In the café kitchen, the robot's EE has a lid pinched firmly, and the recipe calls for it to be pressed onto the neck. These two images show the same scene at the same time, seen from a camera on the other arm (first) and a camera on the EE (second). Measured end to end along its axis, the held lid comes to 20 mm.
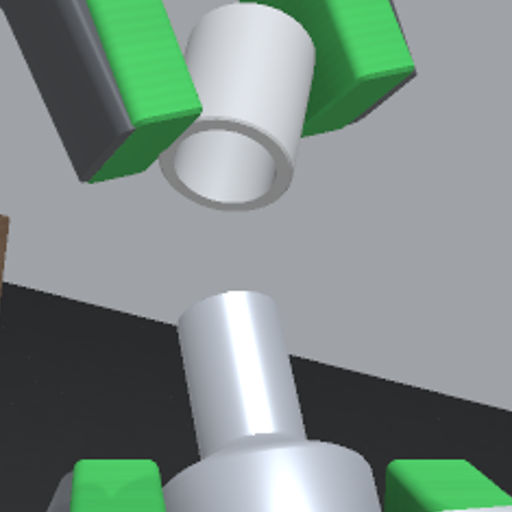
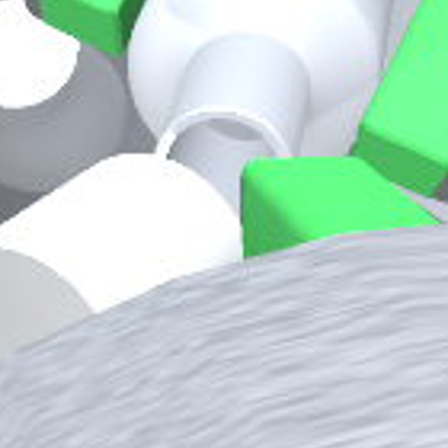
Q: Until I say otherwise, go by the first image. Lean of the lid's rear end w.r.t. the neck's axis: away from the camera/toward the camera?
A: away
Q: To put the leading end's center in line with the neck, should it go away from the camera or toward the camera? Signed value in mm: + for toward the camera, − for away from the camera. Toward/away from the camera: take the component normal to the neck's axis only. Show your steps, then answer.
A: The first image: leading end at [224, 167], neck at [227, 316]
The second image: leading end at [157, 253], neck at [221, 170]
Let g be the gap along the axis, d the offset away from the first image's camera, and s the offset to the right in the first image
s ≈ 3.2 mm
In the first image it looks 18.1 mm out along the axis: 0.88 g - 0.48 d + 0.01 s = 18.1
In the second image it looks 7.7 mm out along the axis: 0.45 g + 0.85 d - 0.27 s = 7.7
Solving: g = 20.2 mm, d = -0.6 mm
Answer: -0.6
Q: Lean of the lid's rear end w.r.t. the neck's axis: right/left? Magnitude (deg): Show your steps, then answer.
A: Leading end at [224, 167]
10 mm back along its center line: [238, 109]
If it were straight, that would be at [211, 103]
The difference has a component of 25.6 px right
At about 7.93 px/mm, that's 25.6 / 7.93 = 3.2 mm
Its rear end leans asin(3.2 / 10) = 19° that way, so its leading end points left
Answer: right, 19 deg
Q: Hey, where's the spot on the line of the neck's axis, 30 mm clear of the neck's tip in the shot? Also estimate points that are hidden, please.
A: [187, 113]
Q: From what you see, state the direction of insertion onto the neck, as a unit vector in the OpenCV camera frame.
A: [0.13, 0.90, -0.42]
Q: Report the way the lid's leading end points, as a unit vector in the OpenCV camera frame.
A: [-0.23, 0.85, -0.48]
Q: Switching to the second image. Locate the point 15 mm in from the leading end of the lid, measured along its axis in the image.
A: [53, 329]
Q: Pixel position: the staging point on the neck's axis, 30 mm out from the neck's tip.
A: [170, 343]
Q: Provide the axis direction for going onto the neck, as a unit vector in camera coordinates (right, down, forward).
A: [0.33, -0.41, 0.85]
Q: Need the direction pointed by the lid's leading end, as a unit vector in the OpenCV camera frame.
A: [0.65, -0.32, 0.69]
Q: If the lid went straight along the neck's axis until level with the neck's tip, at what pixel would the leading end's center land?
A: [193, 146]
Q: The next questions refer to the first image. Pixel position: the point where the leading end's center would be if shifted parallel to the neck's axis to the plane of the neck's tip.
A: [253, 308]
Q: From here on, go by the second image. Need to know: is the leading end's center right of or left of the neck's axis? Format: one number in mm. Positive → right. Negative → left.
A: -2.9
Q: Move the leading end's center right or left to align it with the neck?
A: right
